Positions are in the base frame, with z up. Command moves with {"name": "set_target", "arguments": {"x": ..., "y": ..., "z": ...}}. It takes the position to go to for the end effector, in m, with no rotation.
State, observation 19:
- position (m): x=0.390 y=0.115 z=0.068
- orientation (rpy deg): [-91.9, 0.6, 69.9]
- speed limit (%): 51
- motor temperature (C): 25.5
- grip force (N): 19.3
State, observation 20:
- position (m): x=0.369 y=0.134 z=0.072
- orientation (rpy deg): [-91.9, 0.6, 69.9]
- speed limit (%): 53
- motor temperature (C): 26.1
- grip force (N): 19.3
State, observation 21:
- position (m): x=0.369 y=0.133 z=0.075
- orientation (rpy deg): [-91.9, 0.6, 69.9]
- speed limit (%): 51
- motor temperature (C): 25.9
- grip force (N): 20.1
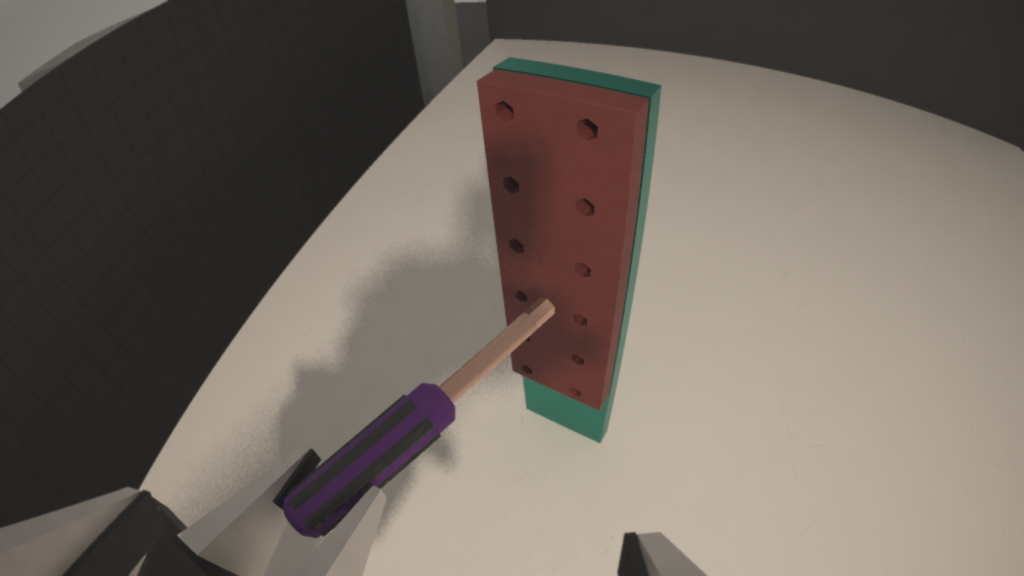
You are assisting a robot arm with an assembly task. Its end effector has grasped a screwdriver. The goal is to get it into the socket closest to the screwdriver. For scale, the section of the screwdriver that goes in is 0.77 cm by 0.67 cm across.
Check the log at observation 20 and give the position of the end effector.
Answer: x=0.369 y=0.134 z=0.072
